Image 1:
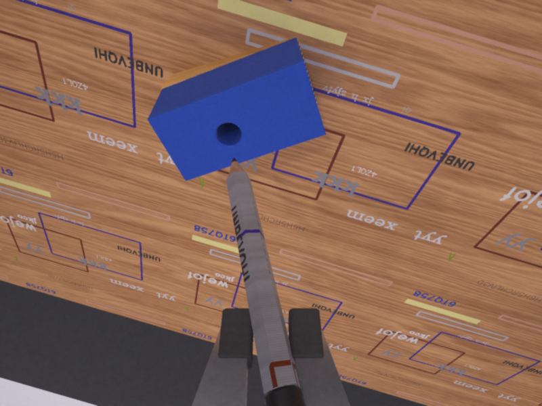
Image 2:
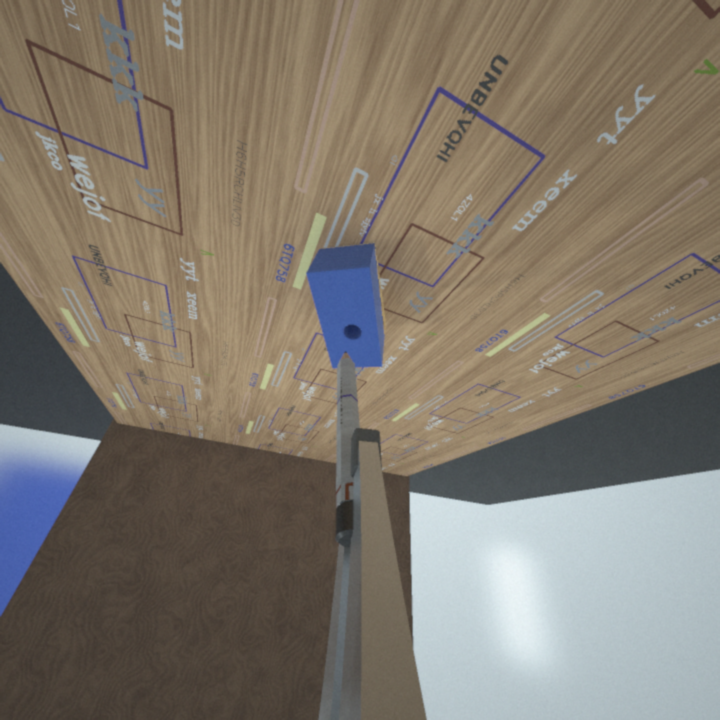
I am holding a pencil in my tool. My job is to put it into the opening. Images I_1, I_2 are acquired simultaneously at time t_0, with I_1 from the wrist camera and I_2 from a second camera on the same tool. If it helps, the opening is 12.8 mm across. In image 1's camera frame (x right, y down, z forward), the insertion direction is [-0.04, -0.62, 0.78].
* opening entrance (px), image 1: [228, 135]
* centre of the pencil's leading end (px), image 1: [233, 158]
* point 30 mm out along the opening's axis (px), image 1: [225, 168]
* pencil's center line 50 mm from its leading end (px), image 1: [252, 247]
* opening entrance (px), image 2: [352, 332]
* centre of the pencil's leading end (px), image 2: [345, 351]
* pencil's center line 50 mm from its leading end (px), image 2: [347, 408]
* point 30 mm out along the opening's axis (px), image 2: [346, 361]
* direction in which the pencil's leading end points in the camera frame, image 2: [-0.06, -0.56, 0.83]
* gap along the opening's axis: 0.025 m
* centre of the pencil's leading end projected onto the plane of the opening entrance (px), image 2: [350, 328]
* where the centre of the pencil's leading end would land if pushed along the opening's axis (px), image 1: [235, 131]
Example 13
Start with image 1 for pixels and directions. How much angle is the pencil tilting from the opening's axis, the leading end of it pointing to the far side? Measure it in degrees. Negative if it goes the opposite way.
-6.3
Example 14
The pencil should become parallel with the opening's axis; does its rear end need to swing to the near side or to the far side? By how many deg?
near side, 6.3 degrees
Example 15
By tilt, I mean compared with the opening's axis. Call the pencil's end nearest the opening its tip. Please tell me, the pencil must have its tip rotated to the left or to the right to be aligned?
To the right.
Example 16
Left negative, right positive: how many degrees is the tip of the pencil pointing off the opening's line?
-10.3°
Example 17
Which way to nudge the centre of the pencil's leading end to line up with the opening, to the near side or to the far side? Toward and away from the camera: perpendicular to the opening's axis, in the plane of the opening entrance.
far side
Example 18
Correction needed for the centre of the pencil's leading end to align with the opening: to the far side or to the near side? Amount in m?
far side, 0.002 m
